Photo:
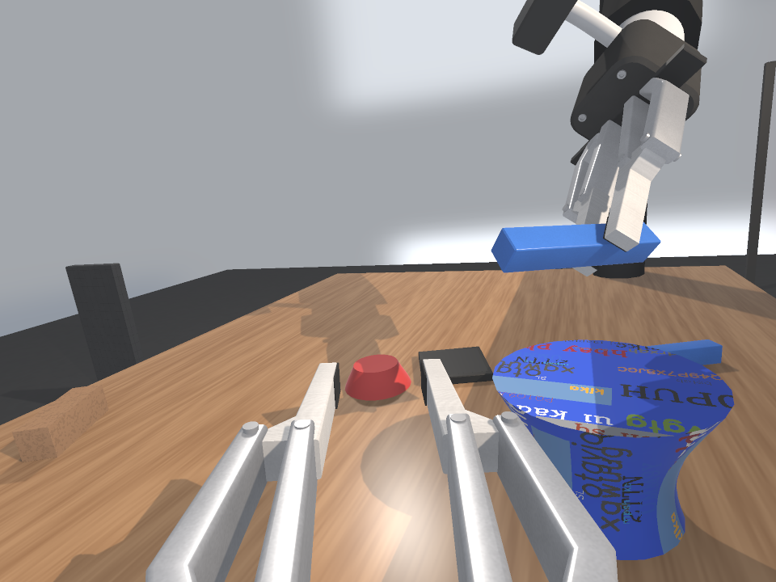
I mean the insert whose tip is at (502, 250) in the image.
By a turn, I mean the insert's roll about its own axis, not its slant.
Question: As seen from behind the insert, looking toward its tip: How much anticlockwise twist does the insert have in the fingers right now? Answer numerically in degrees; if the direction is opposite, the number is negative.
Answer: -16
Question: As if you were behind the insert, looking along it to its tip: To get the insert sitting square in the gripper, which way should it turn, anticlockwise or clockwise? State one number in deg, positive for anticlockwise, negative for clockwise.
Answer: 16
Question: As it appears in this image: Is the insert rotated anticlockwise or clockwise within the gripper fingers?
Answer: anticlockwise
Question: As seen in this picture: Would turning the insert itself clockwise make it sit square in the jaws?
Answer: yes
